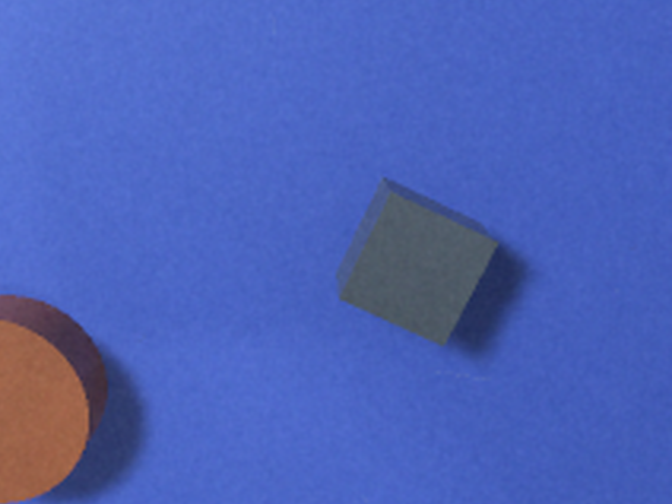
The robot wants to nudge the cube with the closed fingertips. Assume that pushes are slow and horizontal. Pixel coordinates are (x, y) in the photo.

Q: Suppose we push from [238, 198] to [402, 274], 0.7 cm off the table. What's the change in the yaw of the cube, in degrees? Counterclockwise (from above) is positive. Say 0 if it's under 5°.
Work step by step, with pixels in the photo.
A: In the photo, it goes mostly right.
The center of mass is at [412, 258]. Projected to the push's height, it's at [409, 252].
The push's line passes below the center of mass.
Pushing right, below the center of mass, turns it counterclockwise.
Answer: 35
